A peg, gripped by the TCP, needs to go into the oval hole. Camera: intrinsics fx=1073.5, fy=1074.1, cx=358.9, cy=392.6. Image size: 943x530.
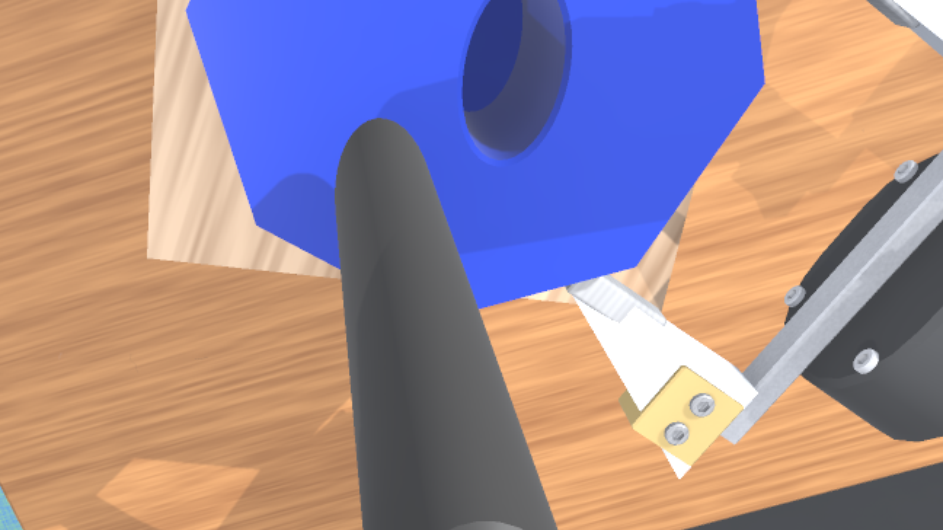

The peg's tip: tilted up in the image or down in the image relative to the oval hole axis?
up

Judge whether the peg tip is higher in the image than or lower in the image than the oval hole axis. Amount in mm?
20.7 mm lower

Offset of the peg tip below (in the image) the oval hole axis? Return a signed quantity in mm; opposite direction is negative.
20.7

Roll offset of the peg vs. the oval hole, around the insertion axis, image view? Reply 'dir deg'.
ccw 13

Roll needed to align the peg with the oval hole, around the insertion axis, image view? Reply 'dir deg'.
cw 13

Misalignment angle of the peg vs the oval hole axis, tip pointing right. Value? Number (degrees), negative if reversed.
-1
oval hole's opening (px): (514, 72)
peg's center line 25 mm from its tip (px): (395, 257)
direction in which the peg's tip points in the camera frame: [-0.05, -0.47, 0.88]

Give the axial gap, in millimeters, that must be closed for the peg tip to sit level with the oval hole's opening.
Unclear when looking along the axis: probably 0 to 21 mm. A side view would help.
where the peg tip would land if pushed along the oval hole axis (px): (381, 188)
